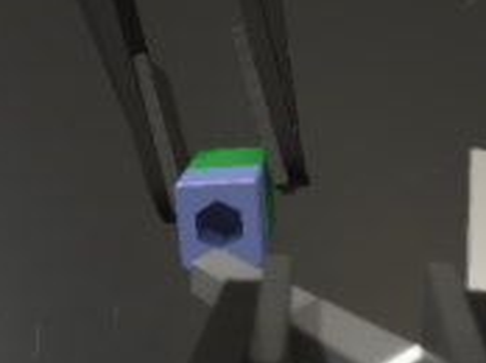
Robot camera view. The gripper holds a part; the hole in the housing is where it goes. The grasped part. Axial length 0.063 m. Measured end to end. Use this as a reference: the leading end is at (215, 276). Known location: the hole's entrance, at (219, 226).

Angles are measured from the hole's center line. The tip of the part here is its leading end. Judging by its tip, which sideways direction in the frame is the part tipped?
Left
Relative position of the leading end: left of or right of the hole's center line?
right
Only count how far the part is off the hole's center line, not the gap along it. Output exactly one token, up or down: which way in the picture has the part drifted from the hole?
up
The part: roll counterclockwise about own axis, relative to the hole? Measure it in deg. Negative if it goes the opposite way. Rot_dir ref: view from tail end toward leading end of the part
-6.3
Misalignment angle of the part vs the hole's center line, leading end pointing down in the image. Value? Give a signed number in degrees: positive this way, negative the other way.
8.5
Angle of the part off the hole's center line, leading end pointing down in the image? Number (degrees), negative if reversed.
8.5
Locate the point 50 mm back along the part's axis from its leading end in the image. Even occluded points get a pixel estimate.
(353, 358)
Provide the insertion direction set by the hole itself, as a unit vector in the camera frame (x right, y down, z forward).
[0.04, -0.29, 0.96]
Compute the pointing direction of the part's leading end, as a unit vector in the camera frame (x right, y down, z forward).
[-0.27, -0.13, 0.95]
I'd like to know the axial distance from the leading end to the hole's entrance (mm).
27.2 mm
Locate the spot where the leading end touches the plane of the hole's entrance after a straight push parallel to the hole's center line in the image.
(238, 220)
